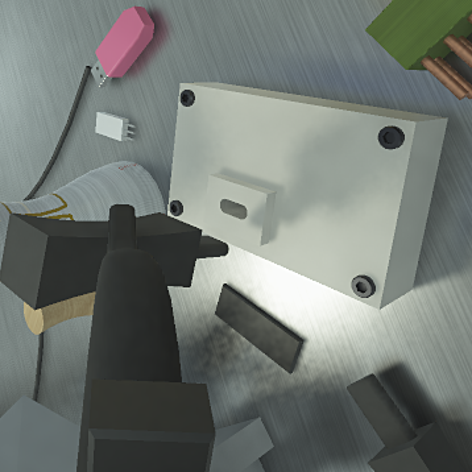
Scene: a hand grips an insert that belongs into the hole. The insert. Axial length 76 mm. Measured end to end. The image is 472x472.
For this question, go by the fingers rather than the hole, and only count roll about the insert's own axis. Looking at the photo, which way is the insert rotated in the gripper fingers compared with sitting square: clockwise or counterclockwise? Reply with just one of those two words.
counterclockwise
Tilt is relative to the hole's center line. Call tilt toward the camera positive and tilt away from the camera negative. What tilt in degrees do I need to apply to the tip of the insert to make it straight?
+4.4°
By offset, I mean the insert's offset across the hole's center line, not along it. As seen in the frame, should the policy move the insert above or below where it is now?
Above
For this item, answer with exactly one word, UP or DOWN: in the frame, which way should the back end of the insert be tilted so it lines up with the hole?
DOWN
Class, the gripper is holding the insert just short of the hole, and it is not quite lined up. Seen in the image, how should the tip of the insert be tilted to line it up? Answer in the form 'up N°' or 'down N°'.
up 8.2°
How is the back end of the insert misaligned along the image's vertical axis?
Tilted up
